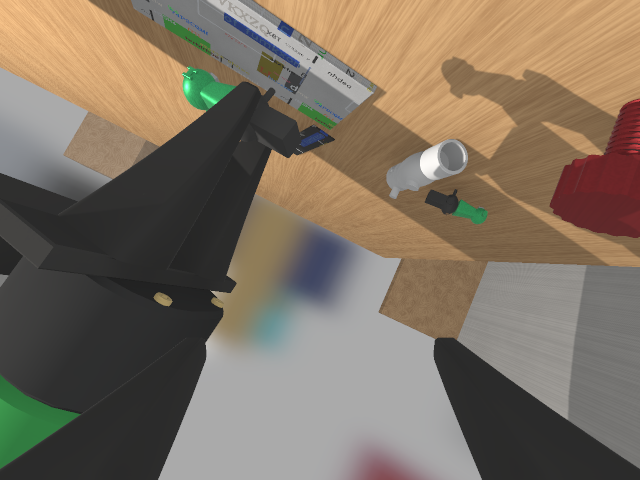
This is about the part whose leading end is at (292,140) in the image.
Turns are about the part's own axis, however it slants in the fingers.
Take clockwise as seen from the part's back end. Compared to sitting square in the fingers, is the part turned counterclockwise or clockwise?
counterclockwise

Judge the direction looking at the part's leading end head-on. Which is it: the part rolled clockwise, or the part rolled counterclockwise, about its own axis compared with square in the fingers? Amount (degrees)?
clockwise, 7 degrees
